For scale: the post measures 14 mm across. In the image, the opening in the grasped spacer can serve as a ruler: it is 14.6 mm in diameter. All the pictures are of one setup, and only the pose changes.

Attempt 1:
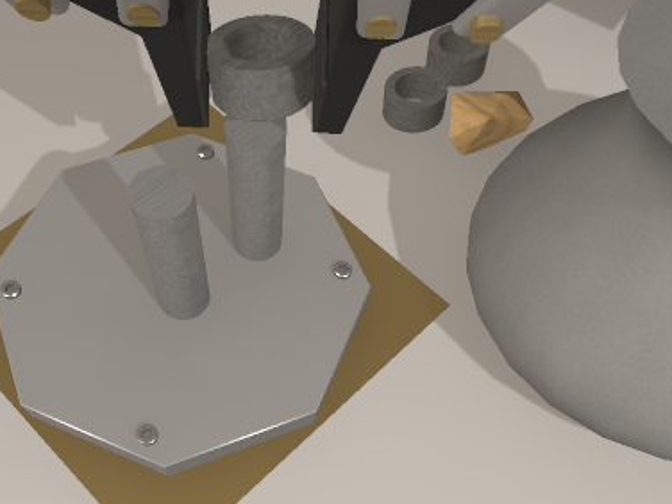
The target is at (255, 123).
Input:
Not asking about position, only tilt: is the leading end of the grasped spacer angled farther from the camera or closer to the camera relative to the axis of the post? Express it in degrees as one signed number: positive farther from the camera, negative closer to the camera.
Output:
-13
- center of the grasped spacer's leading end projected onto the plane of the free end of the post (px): (263, 132)

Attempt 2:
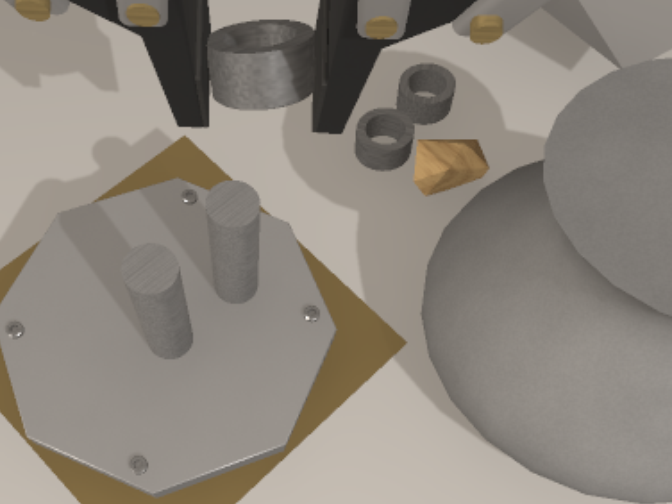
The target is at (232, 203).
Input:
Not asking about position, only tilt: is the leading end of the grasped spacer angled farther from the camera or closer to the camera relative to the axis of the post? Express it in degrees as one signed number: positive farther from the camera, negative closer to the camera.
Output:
-28
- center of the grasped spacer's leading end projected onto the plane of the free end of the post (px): (260, 192)

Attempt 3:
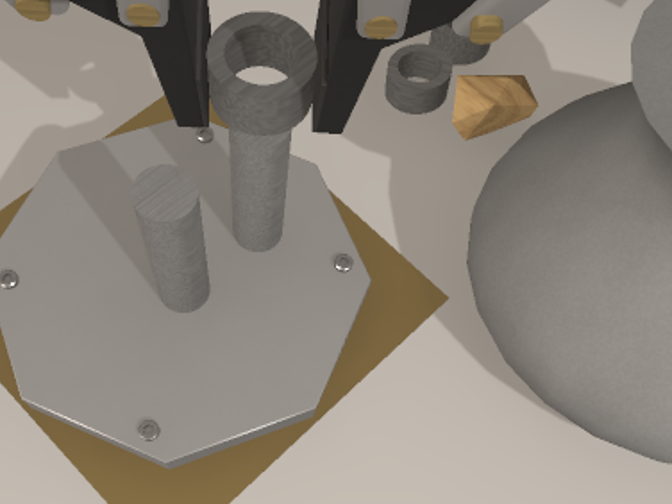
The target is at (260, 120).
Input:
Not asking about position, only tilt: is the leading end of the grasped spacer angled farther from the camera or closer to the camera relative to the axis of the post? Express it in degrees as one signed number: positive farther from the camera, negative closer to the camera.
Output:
0
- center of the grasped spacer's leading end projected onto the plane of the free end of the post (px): (260, 120)

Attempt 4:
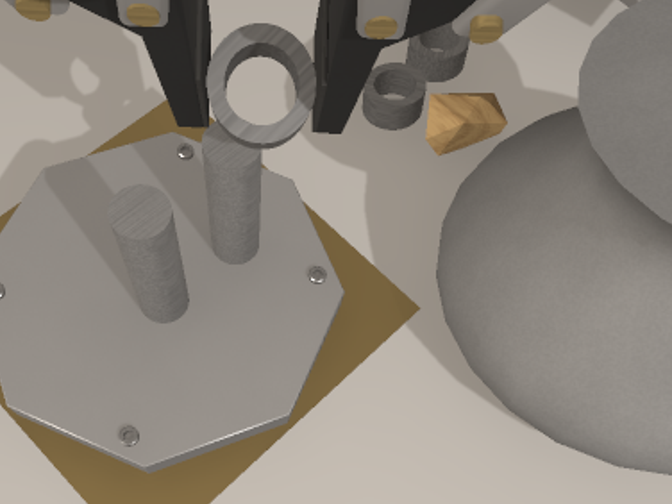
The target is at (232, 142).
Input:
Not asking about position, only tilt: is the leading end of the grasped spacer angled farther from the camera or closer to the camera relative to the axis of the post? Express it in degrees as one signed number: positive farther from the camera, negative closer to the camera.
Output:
+33
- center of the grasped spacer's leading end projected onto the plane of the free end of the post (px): (259, 142)

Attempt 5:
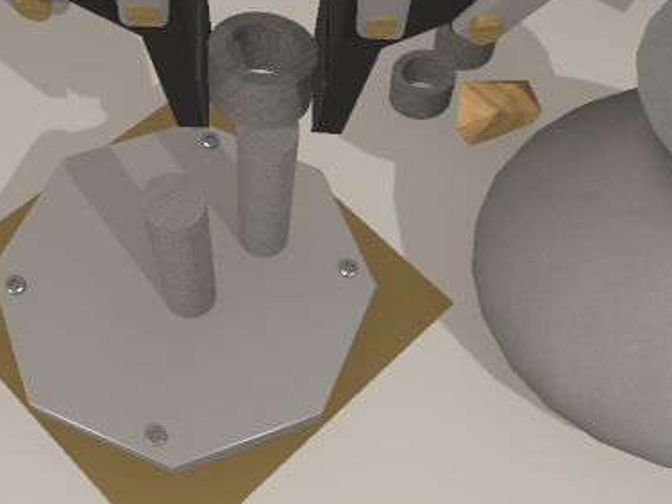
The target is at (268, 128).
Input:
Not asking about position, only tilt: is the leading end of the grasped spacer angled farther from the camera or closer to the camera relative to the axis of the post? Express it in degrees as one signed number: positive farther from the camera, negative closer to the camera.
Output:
-8
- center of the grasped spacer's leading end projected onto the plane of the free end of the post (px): (259, 125)

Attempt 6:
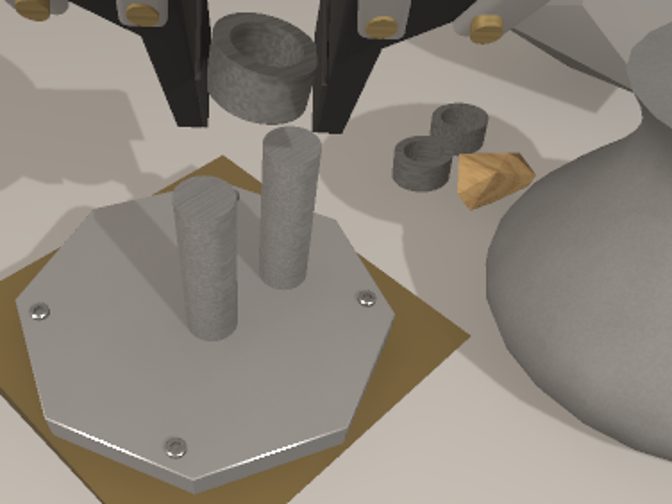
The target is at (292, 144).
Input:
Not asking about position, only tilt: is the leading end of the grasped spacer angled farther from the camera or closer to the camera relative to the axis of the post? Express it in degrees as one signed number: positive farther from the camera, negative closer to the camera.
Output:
-1
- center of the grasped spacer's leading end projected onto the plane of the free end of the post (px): (255, 164)

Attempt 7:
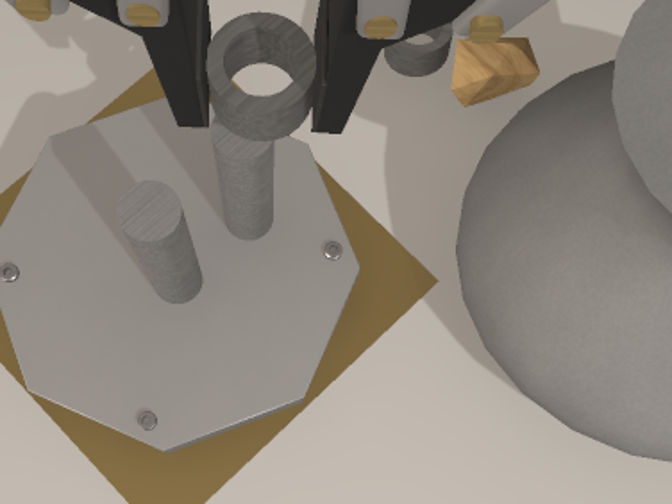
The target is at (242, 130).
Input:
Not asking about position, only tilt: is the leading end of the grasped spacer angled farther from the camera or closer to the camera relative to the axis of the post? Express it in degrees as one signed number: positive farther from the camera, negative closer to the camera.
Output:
0
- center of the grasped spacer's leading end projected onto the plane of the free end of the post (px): (262, 119)

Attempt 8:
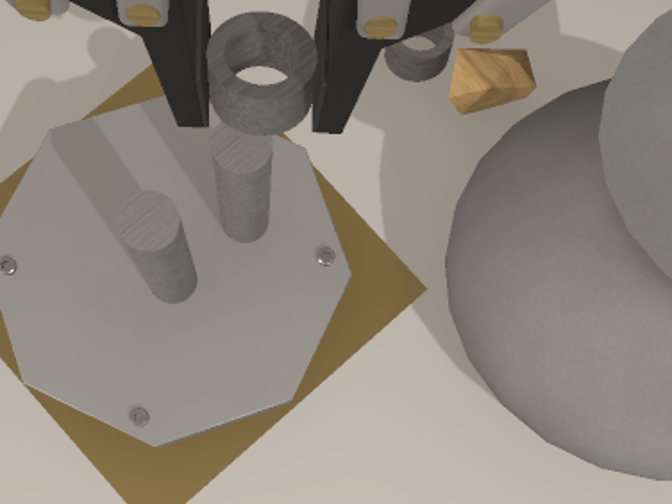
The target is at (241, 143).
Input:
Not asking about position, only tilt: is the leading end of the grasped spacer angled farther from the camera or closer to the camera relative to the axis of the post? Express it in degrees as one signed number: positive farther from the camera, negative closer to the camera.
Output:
-11
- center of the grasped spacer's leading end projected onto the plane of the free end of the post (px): (260, 125)
